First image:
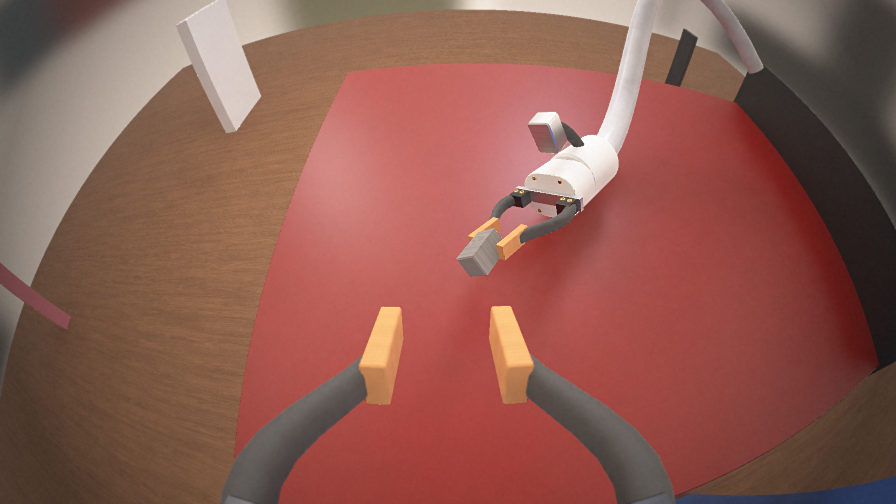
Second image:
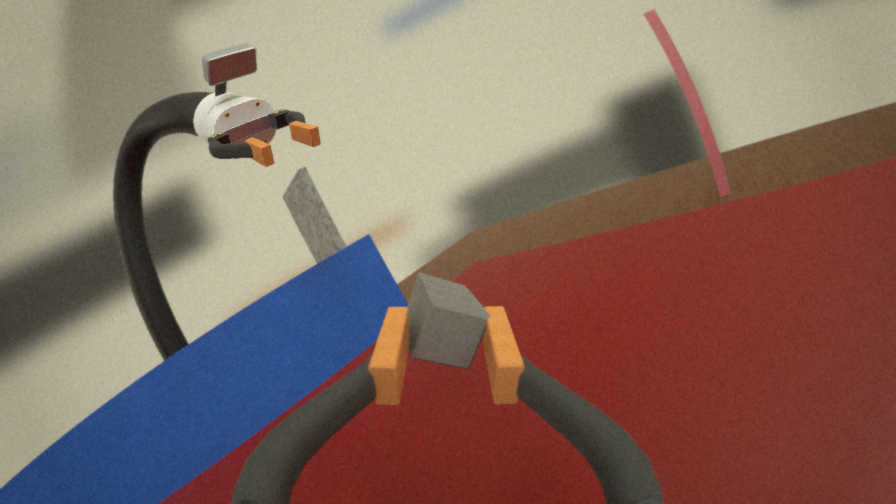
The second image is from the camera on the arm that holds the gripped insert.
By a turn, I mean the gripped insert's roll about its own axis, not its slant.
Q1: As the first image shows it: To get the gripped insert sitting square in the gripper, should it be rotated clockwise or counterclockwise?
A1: Clockwise
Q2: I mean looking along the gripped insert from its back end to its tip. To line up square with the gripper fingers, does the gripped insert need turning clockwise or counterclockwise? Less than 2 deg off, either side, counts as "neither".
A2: Counterclockwise
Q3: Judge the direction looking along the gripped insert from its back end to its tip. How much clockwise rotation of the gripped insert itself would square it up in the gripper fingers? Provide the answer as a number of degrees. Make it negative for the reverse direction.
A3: -19
